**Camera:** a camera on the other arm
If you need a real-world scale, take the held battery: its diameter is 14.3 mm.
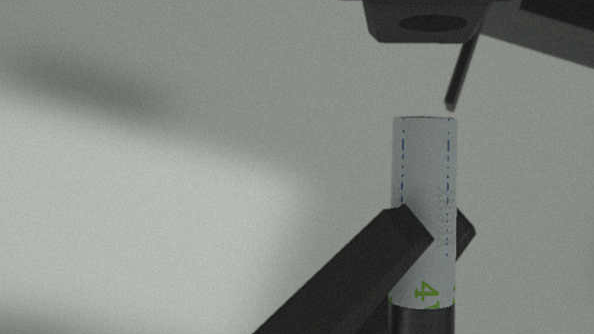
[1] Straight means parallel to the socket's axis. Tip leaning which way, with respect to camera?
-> Toward the camera.

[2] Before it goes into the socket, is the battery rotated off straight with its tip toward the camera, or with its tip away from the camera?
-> It's rotated with its tip toward the camera.

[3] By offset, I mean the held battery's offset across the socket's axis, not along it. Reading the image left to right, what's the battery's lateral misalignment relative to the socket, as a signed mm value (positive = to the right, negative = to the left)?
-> -1.8 mm

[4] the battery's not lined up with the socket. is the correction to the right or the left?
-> to the right

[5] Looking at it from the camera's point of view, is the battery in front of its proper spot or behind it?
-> behind
